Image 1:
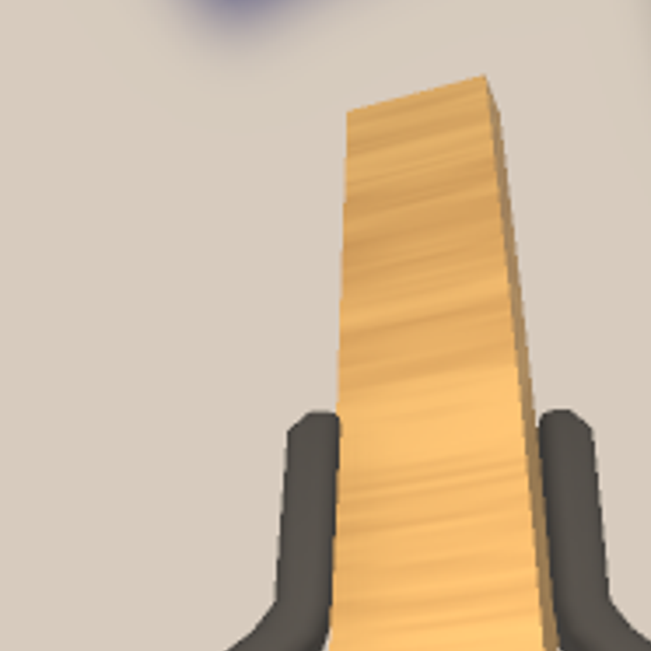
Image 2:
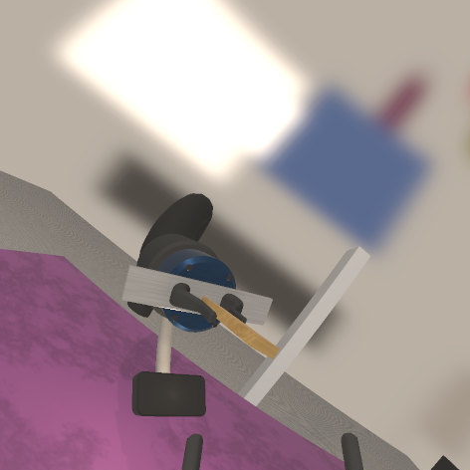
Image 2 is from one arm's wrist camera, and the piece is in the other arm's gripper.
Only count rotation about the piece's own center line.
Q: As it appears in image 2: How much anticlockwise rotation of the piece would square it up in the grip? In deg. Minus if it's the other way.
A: 18

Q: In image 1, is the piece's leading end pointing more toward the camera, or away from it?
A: Away

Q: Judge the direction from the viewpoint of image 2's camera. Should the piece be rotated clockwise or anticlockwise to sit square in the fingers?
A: Anticlockwise

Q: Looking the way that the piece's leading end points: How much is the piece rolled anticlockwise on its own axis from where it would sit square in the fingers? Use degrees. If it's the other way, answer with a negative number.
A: 18

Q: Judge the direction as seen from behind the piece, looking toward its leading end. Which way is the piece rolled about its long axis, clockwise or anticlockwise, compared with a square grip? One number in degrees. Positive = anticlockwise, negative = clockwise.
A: 18
